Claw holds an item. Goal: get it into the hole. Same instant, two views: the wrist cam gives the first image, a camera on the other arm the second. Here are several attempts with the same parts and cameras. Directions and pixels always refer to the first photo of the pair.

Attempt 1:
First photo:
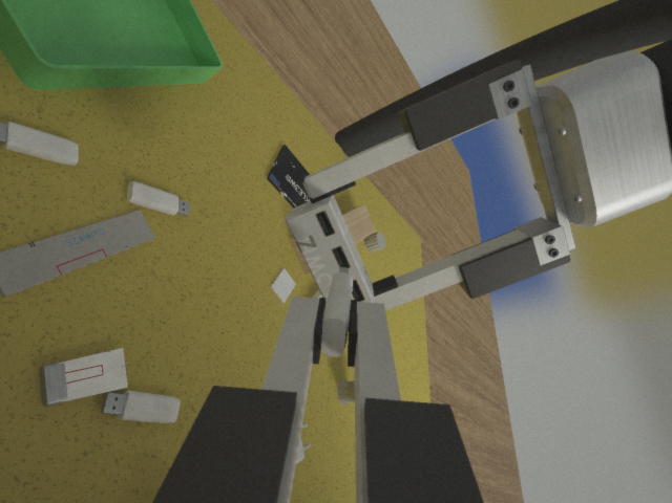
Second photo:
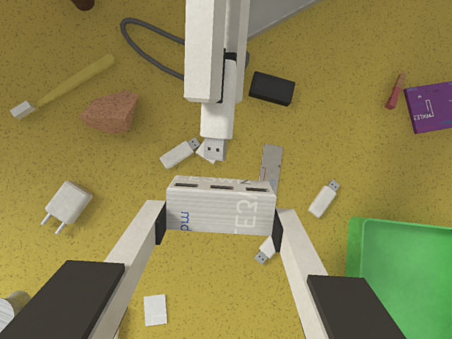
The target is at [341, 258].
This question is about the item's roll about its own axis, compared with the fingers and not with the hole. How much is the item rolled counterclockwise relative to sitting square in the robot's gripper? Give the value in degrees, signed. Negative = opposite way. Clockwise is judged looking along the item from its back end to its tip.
0
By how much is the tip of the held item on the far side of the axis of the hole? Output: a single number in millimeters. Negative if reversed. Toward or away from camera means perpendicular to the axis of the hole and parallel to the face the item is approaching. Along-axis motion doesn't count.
4
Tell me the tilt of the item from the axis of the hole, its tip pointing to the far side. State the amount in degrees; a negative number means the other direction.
-1
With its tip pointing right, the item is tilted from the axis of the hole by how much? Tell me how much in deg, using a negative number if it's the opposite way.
3
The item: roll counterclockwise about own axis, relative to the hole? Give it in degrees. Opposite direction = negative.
-27
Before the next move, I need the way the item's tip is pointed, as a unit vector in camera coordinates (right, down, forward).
[0.09, -0.35, 0.93]

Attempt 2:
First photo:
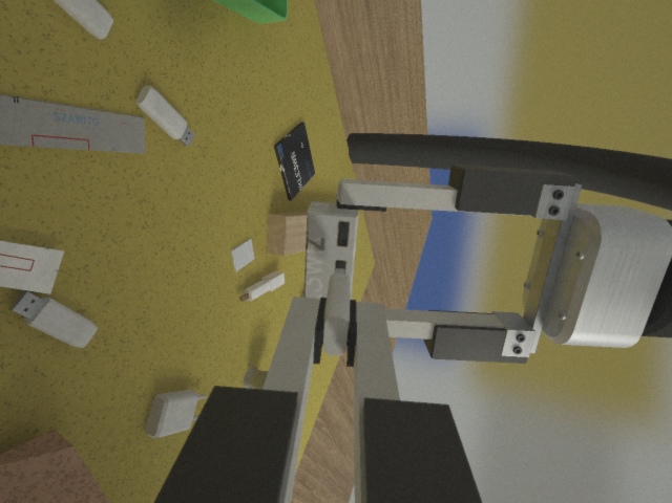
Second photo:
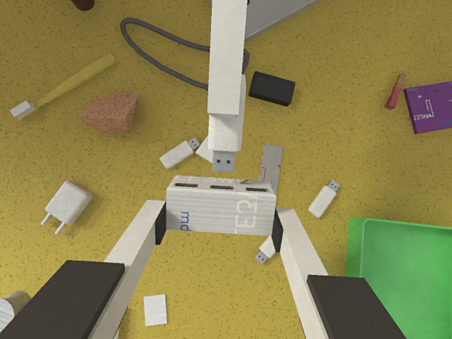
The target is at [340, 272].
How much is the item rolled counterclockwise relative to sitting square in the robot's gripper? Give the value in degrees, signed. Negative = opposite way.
0
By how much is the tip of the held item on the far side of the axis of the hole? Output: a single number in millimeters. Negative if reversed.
0
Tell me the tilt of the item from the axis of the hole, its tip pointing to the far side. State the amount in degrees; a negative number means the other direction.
0
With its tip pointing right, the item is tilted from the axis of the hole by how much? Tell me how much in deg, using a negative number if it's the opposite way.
0
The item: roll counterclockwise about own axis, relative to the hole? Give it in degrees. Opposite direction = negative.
0
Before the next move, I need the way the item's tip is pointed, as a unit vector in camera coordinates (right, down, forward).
[0.04, -0.33, 0.94]

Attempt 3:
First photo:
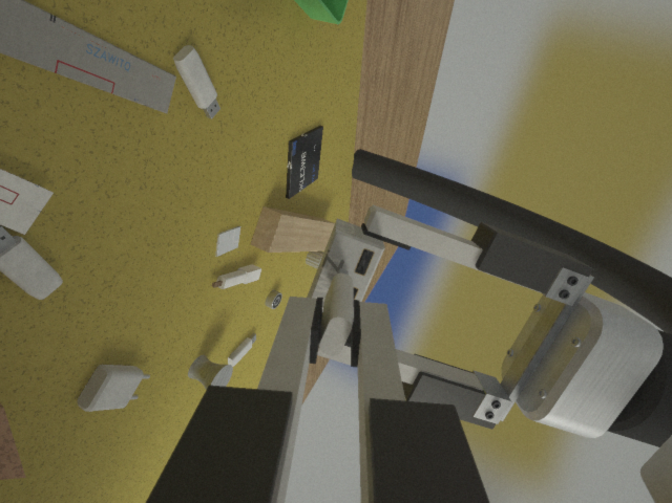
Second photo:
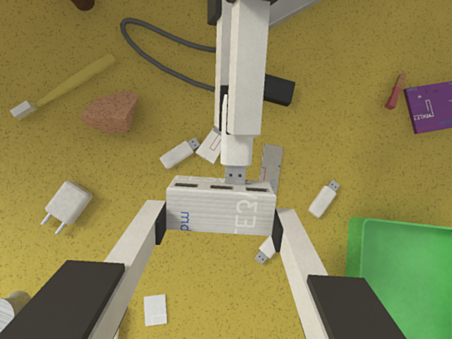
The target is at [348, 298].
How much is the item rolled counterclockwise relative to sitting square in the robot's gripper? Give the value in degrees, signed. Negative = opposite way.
-18
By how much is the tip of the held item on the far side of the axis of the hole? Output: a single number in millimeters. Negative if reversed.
-10
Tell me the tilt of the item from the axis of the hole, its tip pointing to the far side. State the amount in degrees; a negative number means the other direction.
-1
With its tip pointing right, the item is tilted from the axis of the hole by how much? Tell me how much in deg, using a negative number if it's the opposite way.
1
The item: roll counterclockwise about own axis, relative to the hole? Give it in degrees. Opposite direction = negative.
-1
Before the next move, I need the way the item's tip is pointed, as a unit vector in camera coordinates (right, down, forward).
[0.04, -0.33, 0.94]

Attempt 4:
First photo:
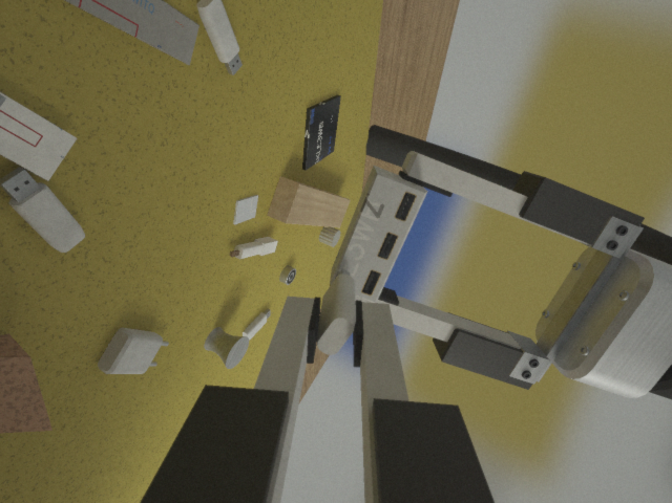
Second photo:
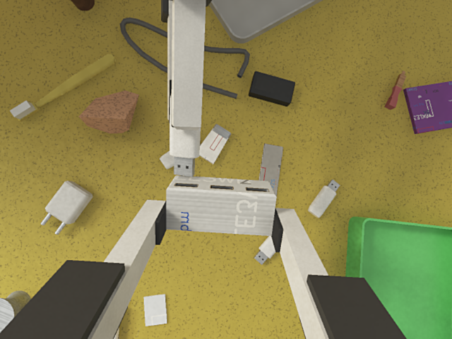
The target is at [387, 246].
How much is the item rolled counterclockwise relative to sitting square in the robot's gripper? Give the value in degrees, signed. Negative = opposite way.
-29
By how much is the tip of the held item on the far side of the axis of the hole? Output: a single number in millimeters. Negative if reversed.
15
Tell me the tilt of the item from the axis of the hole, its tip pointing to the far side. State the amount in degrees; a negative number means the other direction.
0
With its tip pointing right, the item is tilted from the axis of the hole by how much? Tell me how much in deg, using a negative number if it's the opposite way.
0
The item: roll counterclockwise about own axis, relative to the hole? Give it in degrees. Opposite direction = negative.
-12
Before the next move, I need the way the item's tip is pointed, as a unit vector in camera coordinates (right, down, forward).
[0.04, -0.33, 0.94]
